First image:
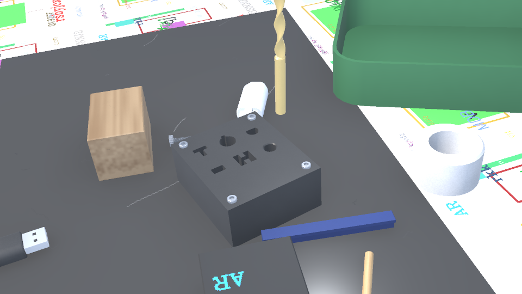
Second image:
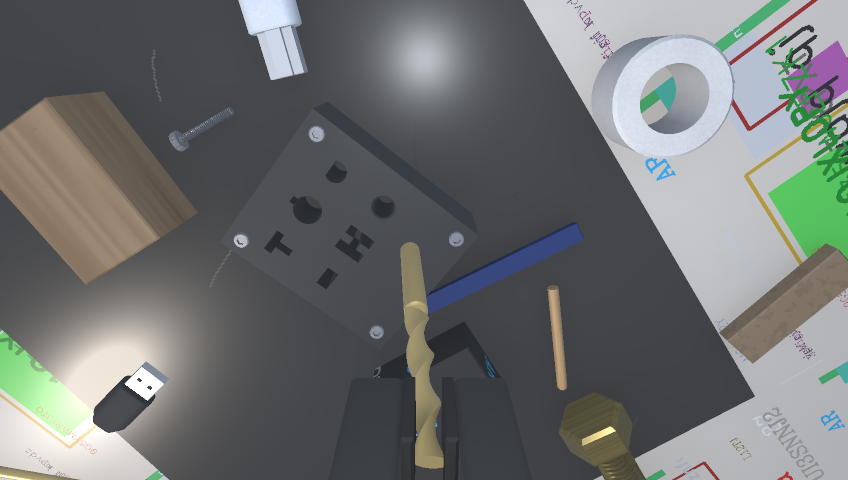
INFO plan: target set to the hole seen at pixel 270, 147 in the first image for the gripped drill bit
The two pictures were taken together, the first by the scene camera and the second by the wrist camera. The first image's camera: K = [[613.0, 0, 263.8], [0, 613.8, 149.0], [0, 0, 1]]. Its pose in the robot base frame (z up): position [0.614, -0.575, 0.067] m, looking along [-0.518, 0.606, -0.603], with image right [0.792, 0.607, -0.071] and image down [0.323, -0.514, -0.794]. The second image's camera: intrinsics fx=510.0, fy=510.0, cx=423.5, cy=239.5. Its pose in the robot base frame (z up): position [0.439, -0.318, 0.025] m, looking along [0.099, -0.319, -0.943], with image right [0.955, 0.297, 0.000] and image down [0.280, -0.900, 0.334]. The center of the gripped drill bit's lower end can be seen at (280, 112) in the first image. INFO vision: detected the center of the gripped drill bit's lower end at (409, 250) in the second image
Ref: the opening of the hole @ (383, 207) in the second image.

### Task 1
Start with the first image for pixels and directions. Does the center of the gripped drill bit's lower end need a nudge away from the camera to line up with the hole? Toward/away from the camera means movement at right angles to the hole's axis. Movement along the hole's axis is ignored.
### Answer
Yes
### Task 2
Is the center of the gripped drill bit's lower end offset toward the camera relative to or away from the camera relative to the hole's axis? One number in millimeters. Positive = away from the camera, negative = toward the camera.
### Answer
-7.7
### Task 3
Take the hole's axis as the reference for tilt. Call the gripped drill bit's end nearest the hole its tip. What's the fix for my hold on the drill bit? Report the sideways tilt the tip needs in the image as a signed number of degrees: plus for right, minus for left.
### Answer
2°
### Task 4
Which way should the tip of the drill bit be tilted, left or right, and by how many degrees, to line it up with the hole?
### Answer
Right, 2 degrees
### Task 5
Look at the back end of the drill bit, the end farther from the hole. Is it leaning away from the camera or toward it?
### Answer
Toward it
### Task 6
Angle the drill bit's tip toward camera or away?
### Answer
toward
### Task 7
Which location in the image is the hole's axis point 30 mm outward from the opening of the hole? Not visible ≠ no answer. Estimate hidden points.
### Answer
(266, 101)
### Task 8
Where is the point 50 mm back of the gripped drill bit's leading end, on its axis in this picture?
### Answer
(279, 27)
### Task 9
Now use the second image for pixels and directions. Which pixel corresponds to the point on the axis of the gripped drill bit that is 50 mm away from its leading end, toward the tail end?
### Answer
(420, 355)
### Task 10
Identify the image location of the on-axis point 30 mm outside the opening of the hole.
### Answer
(375, 237)
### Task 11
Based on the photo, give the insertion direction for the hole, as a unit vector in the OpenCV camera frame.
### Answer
[0.00, -0.33, 0.94]
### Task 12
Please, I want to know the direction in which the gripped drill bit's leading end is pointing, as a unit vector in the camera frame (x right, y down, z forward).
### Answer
[-0.07, -0.39, 0.92]
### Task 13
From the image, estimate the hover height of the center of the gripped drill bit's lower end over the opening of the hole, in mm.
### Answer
27.8 mm
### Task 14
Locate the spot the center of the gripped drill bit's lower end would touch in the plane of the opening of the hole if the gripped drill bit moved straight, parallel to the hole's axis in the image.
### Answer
(412, 220)
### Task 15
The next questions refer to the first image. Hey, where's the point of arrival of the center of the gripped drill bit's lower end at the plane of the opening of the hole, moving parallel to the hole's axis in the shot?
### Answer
(283, 154)
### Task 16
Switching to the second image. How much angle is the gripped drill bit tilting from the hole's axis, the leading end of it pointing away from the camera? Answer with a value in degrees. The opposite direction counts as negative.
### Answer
-3
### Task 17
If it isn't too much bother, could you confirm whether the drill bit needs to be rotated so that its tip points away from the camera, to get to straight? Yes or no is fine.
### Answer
Yes
